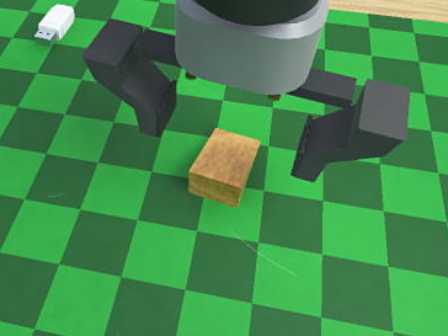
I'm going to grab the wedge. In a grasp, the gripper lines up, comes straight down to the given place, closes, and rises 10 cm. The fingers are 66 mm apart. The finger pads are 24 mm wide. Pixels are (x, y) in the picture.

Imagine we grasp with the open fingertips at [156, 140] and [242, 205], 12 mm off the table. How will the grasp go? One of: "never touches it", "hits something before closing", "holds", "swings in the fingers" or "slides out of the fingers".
holds
